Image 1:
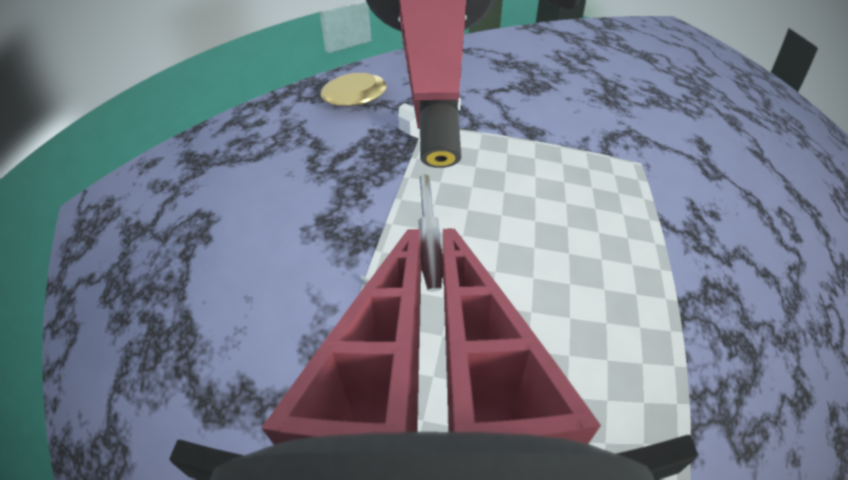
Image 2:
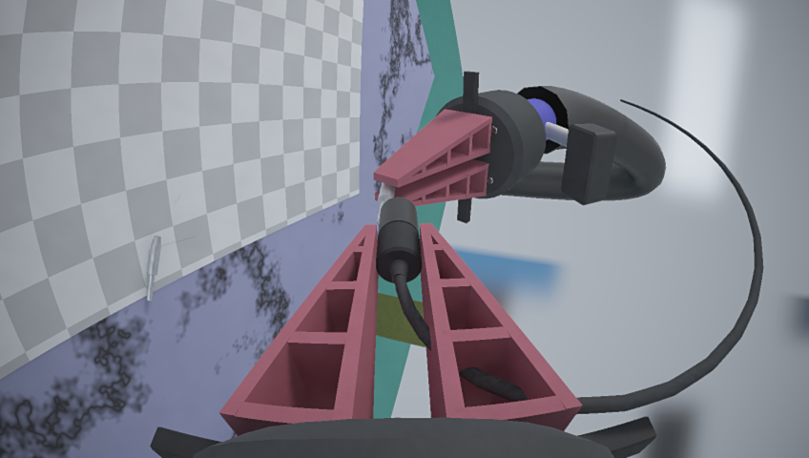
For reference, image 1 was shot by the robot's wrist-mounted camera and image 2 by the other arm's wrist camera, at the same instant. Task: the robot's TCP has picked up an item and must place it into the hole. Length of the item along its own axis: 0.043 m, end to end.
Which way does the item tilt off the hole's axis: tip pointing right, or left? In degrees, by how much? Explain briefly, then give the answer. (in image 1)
Tip at [424, 176]
30 mm back along its center line: [431, 253]
If it were straight, that would be at [425, 255]
The difference has a component of 5.8 px right
At about 2.99 px/mm, that's 5.8 / 2.99 = 1.9 mm
Its back end leans asin(1.9 / 30) = 4° that way, so its tip points left
Answer: left, 4°

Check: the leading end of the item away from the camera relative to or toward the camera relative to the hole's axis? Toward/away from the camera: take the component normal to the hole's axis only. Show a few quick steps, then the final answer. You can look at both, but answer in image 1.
Image 1: tip at [424, 176], hole at [440, 158]
Image 2: tip at [381, 222], hole at [398, 213]
Let g be the gap along the axis, d the offset away from image 1's camera, and s the offset to the right in image 1
s ≈ -6.0 mm
In image 1 it looks 6.2 mm out along the axis: 0.86 g + 0.51 d + 0.01 s = 6.2
In image 2 it looks -7.2 mm across the axis (right is positive): -1.0 d - 0.02 s = -7.2
Solving: g = 2.9 mm, d = 7.3 mm
Answer: away

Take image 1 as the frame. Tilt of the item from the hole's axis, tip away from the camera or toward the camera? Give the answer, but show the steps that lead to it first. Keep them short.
Tip at [424, 176]
30 mm back along its center line: [431, 253]
If it were straight, that would be at [425, 255]
The difference has a component of 1.7 px toward the camera
At about 0.79 px/mm, that's 1.7 / 0.79 = 2.2 mm
Its back end leans asin(2.2 / 30) = 4° that way, so its tip points away from the camera
Answer: away

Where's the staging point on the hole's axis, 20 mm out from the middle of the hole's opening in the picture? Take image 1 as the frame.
[442, 211]

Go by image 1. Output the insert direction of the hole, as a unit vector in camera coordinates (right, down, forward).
[-0.01, -0.95, 0.30]

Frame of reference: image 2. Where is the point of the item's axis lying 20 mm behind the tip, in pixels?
[385, 199]

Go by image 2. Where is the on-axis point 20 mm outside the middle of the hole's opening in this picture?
[398, 192]

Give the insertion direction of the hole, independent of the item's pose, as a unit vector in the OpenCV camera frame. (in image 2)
[0.02, 0.51, -0.86]

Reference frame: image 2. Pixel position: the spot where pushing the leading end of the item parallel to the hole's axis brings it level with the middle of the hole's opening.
[381, 226]

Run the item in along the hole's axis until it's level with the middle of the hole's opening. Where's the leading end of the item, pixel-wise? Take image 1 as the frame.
[424, 169]
